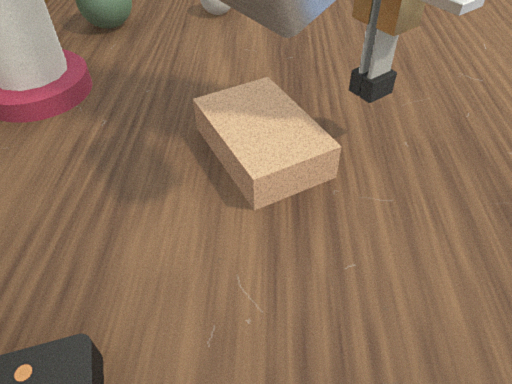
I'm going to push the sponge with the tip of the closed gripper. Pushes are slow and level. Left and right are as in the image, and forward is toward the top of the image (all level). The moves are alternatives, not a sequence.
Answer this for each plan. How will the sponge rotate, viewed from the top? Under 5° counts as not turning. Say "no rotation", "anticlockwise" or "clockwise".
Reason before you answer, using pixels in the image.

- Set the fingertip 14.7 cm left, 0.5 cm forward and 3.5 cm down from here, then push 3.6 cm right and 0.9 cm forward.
Center of mass: (261, 136)
Path: (167, 130) to (215, 122)
Looking along the push, its line passes 3.8 cm left of the center of mass.
Pushing on the left turns it clockwise.
Answer: clockwise

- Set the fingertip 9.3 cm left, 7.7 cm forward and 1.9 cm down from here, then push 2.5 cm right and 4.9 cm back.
Center of mass: (261, 136)
Path: (239, 62) to (270, 93)
Looking along the push, its line passes 2.7 cm left of the center of mass.
Pushing on the left turns it clockwise.
Answer: clockwise

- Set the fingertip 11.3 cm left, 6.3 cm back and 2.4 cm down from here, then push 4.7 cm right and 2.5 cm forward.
Center of mass: (261, 136)
Path: (202, 182) to (276, 155)
Looking along the push, its line passes 2.4 cm right of the center of mass.
Pushing on the right turns it counterclockwise.
Answer: anticlockwise

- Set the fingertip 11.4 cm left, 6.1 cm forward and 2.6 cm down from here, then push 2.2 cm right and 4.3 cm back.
Center of mass: (261, 136)
Path: (214, 80) to (239, 110)
Looking along the push, its line passes 0.1 cm left of the center of mass.
That leaves almost no lever to turn it.
Answer: no rotation
